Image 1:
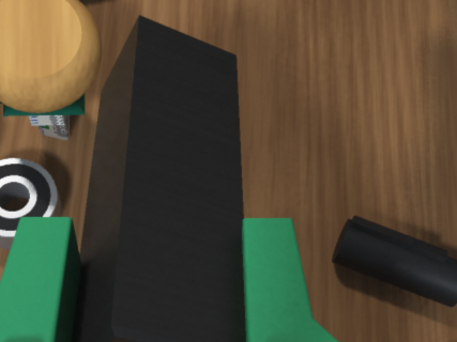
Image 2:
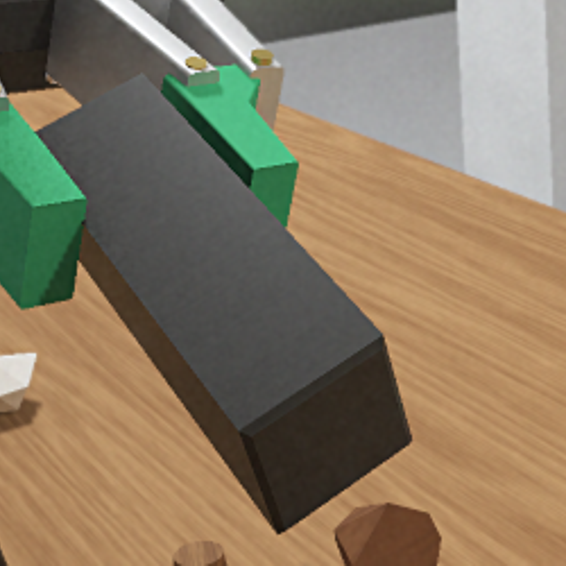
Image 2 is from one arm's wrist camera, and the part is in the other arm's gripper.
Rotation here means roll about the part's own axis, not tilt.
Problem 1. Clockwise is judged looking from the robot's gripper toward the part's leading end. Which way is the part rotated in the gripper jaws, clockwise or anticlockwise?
clockwise
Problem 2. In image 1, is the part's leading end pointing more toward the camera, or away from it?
away
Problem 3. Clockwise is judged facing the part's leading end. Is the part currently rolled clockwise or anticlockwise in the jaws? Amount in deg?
25.4° anticlockwise
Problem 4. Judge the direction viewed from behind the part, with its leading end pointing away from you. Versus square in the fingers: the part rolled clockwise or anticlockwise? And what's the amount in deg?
25.4° clockwise
